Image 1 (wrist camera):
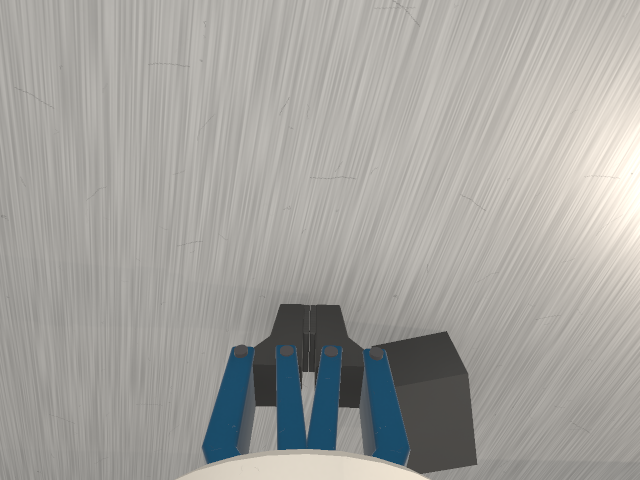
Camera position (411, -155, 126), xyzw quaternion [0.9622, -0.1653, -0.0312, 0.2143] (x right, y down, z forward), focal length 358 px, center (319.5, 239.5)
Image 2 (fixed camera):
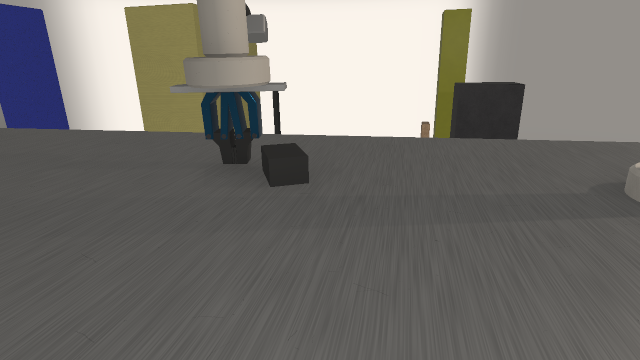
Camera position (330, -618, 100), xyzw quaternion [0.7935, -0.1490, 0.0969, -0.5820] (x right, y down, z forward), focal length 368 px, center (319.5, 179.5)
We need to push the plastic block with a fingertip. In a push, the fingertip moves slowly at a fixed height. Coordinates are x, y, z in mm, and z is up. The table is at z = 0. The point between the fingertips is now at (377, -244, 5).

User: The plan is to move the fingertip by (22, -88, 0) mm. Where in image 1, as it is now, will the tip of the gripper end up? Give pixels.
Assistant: (409, 442)

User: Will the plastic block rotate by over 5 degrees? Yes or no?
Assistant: Yes

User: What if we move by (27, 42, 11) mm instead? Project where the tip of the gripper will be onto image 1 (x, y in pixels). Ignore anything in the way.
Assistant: (343, 228)

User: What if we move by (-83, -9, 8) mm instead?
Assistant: (138, 402)

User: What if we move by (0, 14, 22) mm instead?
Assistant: (294, 333)
